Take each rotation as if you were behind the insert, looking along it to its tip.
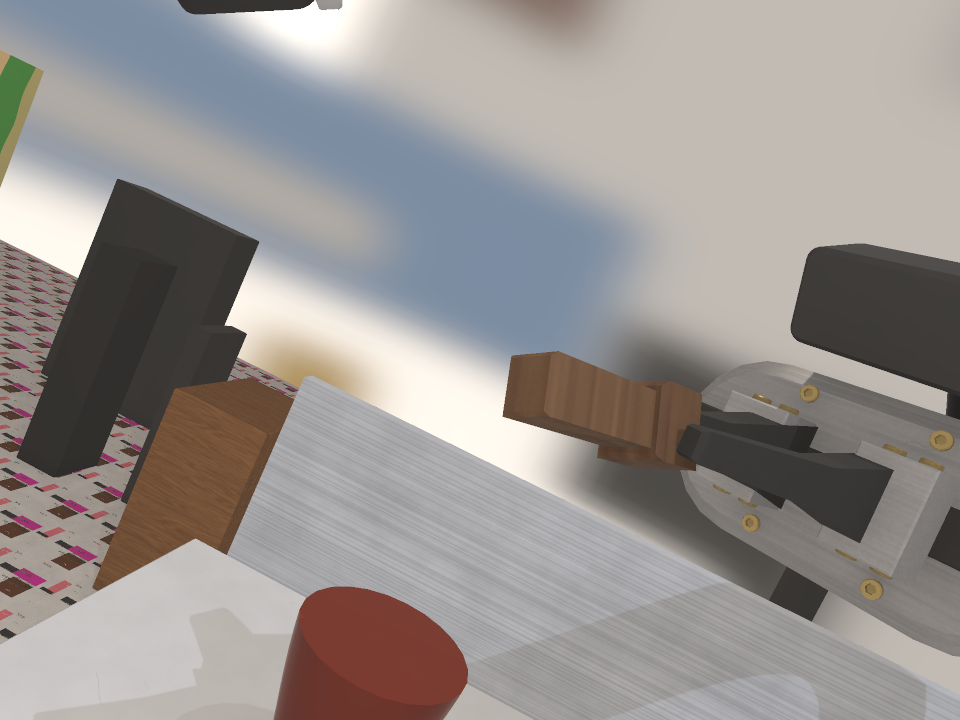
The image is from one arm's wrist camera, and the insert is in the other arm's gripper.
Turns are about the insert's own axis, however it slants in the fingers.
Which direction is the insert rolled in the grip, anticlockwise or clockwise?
clockwise

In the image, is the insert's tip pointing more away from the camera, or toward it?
toward

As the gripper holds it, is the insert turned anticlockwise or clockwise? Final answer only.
clockwise
